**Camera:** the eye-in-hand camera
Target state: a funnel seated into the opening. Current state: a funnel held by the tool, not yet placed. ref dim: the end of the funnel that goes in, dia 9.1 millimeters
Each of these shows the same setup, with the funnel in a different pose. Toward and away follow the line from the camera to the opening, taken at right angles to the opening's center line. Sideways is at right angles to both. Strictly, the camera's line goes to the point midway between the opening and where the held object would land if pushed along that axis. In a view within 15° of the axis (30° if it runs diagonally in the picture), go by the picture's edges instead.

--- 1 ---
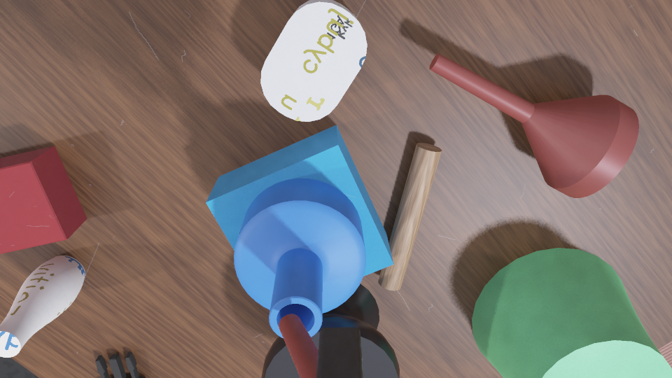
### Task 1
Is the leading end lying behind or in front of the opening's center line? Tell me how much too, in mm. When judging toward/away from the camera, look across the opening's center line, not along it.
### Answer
In front, 3.5 mm
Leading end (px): (289, 324)

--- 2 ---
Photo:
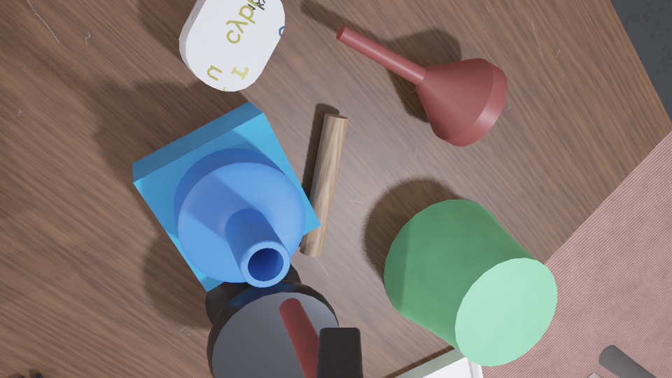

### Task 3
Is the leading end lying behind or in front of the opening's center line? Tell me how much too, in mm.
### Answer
Behind, 5.4 mm
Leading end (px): (290, 307)

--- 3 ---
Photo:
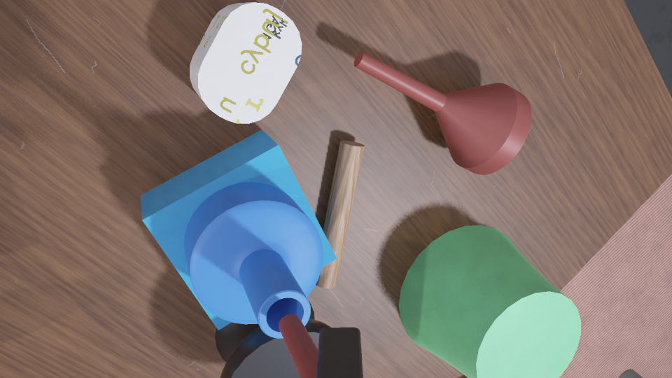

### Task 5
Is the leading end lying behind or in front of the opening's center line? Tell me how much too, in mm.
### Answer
0.0 mm
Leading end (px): (289, 324)

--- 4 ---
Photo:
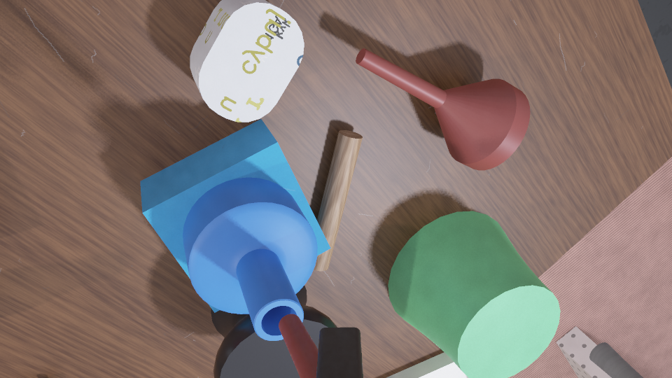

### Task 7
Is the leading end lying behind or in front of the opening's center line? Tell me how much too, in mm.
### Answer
In front, 8.7 mm
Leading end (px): (289, 324)

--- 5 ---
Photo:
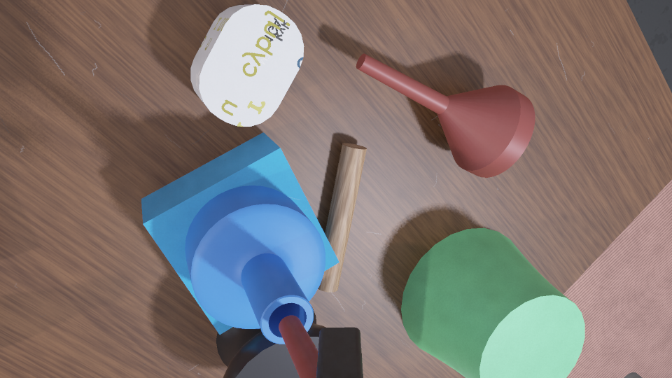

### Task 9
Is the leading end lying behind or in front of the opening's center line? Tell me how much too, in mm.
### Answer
In front, 0.1 mm
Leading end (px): (289, 325)

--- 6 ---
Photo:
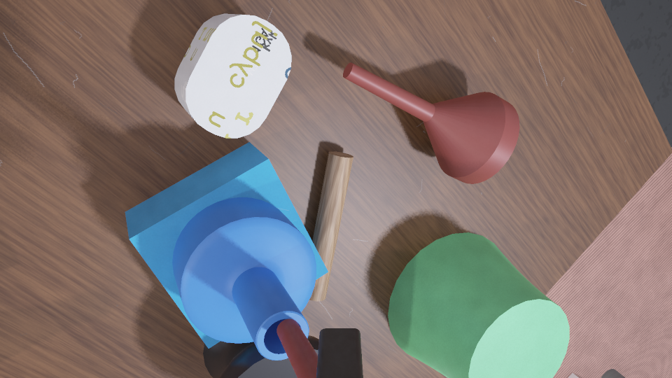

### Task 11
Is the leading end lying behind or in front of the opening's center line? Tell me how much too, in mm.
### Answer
In front, 1.8 mm
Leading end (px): (287, 329)
